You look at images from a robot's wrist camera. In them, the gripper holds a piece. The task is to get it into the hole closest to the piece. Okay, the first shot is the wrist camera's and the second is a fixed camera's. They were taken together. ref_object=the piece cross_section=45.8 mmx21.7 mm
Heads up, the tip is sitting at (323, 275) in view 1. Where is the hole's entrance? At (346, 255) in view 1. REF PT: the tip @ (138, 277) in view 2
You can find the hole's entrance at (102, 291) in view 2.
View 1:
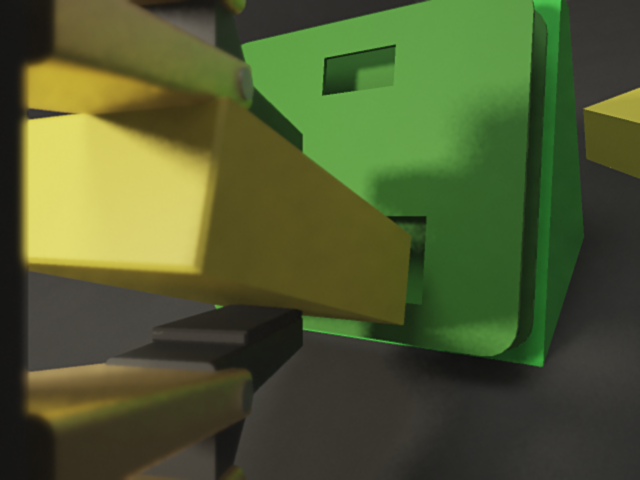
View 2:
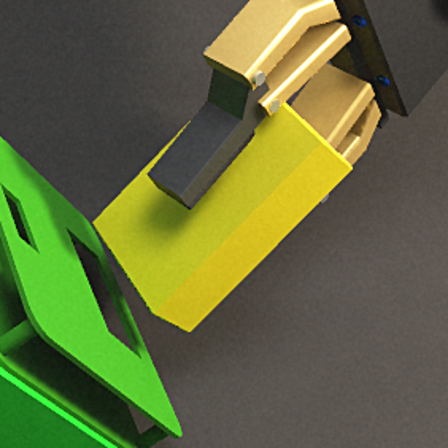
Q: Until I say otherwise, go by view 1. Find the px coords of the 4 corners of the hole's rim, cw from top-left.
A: (282, 214), (426, 216), (421, 305), (278, 289)

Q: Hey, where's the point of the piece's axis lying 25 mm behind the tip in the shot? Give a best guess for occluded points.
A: (274, 257)

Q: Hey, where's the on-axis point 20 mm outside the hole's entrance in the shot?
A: (303, 252)

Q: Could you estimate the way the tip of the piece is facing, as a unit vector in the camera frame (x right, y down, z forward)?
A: [0.44, 0.22, 0.87]

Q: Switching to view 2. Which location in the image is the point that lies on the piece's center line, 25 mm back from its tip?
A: (188, 225)

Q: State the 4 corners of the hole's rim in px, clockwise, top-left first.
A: (66, 226), (97, 256), (142, 359), (108, 331)

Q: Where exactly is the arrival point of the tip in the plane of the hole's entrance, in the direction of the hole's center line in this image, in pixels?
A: (109, 296)

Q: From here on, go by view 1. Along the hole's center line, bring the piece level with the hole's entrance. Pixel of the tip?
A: (347, 275)

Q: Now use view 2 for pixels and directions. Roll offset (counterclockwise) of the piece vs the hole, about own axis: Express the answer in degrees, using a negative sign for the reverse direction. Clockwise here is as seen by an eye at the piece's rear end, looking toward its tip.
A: +2

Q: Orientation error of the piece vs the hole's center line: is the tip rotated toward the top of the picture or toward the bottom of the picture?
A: down

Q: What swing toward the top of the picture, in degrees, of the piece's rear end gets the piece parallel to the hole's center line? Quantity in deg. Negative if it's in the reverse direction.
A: -11

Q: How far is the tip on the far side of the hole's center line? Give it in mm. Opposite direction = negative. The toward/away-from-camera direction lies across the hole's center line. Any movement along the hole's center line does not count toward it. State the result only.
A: +4.8

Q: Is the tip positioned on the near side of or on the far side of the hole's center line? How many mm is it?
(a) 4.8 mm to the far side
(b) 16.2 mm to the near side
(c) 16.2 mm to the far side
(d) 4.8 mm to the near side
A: a

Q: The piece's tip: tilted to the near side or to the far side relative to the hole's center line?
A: far side

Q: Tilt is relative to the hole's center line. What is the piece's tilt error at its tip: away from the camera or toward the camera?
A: The tip is off by 3° away from the camera.

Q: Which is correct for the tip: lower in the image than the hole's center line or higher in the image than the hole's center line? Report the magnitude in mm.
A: 2.7 mm lower

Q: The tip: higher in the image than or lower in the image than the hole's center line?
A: lower
